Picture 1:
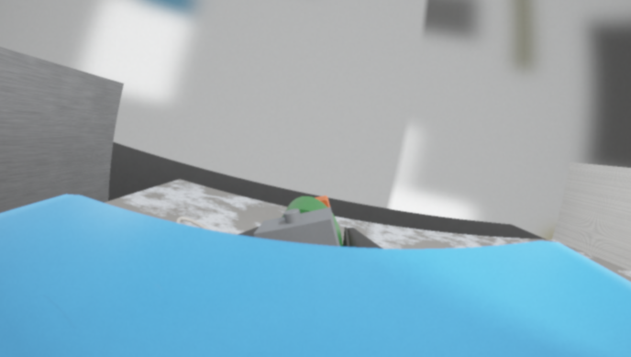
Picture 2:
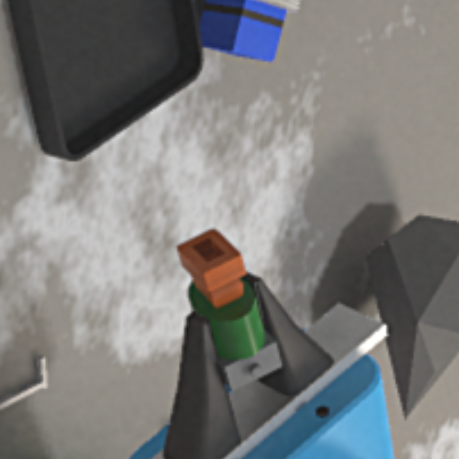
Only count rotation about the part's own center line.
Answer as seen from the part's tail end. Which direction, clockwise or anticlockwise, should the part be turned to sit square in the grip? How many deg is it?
Clockwise, 18°

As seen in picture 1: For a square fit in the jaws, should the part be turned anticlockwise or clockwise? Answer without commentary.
Clockwise

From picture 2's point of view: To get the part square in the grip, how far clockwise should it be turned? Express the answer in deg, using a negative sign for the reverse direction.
-18

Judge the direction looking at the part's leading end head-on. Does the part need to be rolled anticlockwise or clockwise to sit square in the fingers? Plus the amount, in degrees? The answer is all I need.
Anticlockwise, 18°
